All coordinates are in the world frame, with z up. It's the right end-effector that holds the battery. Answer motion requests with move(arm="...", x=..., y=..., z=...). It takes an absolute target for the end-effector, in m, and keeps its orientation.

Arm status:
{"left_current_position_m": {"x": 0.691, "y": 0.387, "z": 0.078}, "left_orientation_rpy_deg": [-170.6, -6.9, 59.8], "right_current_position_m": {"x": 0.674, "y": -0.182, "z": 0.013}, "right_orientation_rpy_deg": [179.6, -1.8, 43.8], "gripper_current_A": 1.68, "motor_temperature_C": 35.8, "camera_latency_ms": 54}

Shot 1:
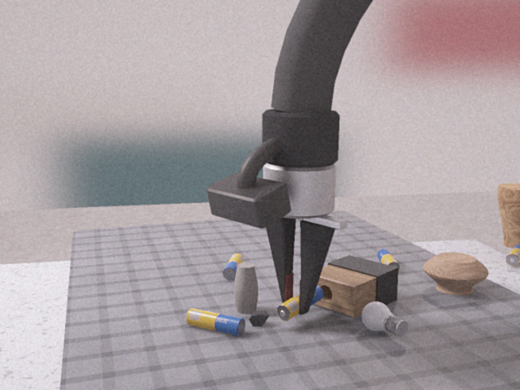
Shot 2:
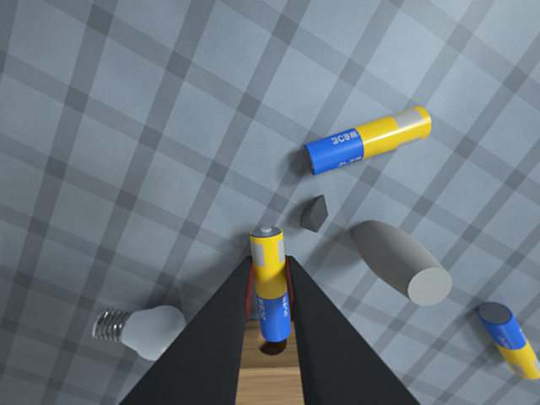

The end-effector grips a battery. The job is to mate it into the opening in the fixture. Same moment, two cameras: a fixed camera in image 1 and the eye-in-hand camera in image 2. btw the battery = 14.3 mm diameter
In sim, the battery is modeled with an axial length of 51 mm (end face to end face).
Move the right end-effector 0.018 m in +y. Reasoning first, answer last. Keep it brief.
Now at {"x": 0.674, "y": -0.182, "z": 0.013}
Move by {"x": 0.000, "y": 0.018, "z": 0.000}
x: 0.674 + 0.000 = 0.674
y: -0.182 + 0.018 = -0.164
z: 0.013 + 0.000 = 0.013
So: move(arm="right", x=0.674, y=-0.164, z=0.013)
